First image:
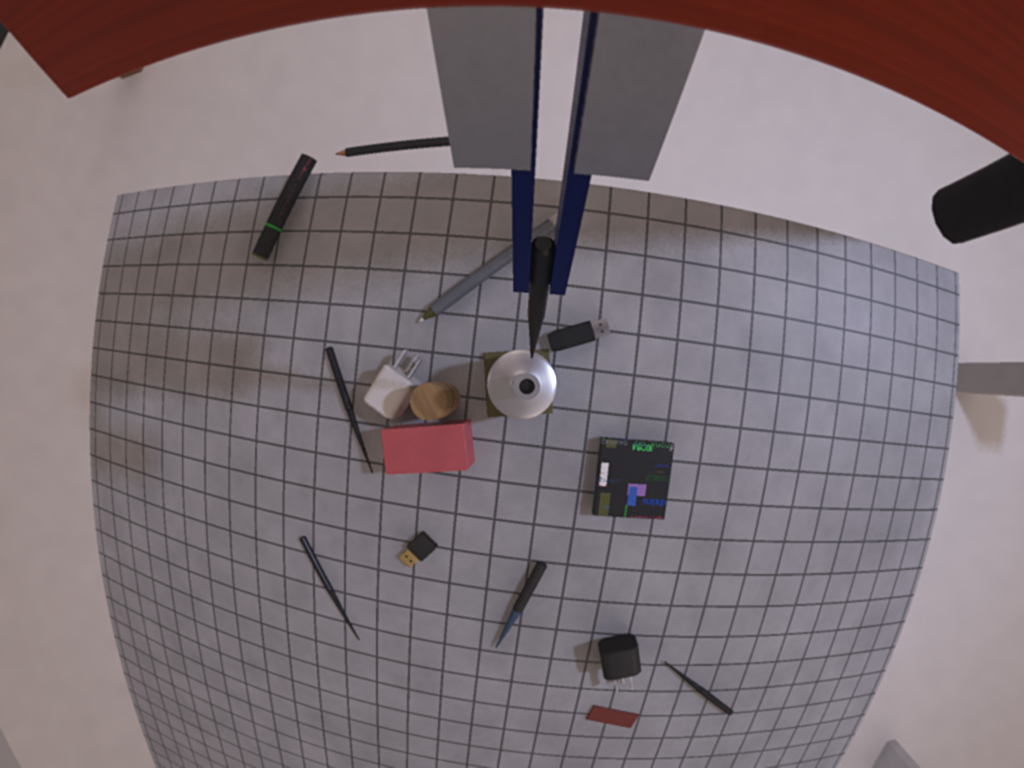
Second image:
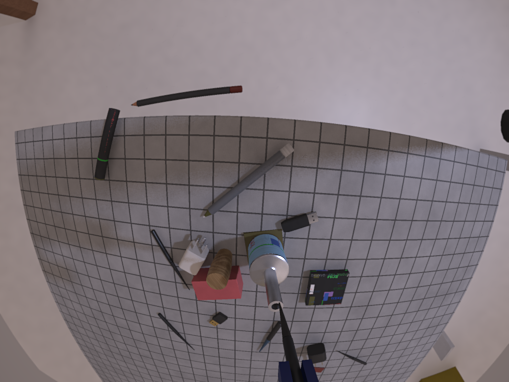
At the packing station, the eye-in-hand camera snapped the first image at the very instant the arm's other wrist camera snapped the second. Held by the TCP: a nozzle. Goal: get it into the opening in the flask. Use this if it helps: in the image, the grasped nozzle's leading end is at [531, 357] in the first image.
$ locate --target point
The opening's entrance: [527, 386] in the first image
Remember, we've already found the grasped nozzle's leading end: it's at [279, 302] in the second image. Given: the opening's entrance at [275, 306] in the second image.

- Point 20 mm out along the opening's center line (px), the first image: [529, 387]
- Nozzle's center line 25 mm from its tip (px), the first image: [533, 340]
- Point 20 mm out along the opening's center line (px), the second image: [278, 322]
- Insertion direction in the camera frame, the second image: [-0.05, -0.26, 0.97]
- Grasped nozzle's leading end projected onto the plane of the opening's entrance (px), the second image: [277, 294]
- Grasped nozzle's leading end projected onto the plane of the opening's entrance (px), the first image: [530, 358]
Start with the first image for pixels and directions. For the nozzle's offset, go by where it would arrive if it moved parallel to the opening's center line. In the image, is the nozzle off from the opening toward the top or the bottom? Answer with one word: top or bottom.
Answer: top
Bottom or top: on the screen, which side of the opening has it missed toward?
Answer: top
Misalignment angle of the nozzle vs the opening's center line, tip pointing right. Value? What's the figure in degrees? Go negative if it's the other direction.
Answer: 2
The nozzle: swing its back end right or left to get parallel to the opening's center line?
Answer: Right
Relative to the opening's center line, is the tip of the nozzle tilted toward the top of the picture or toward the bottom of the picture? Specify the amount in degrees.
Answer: 15° down
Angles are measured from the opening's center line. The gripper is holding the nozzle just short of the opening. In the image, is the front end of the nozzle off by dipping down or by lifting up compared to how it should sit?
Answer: down
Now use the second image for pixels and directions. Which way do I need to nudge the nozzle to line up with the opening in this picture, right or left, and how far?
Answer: Left, 3.4 mm
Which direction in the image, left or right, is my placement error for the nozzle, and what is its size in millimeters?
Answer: Right, 3.4 mm
